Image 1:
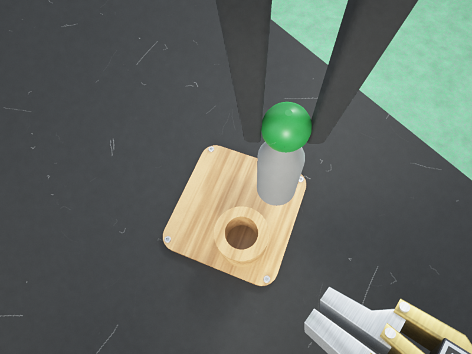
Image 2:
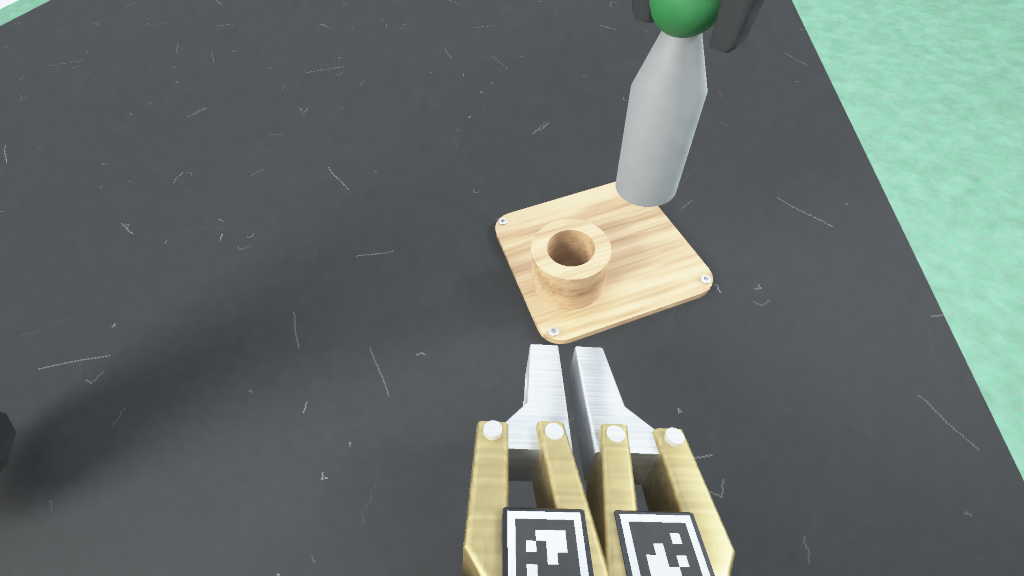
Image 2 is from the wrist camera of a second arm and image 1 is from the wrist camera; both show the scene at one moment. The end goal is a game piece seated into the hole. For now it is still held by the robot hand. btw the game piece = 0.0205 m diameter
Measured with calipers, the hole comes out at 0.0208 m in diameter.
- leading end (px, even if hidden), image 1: x=275, y=187
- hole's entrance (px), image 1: x=241, y=232
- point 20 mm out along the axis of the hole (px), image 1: x=240, y=223
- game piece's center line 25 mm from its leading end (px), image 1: x=279, y=167
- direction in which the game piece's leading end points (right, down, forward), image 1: [0.05, 0.41, 0.91]
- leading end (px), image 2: x=645, y=187
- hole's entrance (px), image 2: x=570, y=247
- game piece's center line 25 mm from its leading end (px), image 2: x=660, y=122
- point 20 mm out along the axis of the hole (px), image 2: x=573, y=214
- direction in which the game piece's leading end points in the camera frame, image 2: [0.08, 0.59, 0.81]
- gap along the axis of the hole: 35.9 mm
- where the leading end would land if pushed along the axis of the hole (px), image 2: x=628, y=253
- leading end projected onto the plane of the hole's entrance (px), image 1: x=271, y=209

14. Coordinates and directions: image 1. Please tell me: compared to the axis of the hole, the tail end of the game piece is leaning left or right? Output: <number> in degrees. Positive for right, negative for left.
-1

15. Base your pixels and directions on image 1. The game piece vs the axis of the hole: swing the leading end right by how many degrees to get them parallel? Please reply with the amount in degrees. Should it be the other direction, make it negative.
-1

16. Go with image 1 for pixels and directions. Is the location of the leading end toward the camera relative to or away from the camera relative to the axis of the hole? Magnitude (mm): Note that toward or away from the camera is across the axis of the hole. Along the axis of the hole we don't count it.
away, 17.3 mm

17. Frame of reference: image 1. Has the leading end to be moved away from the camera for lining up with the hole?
no
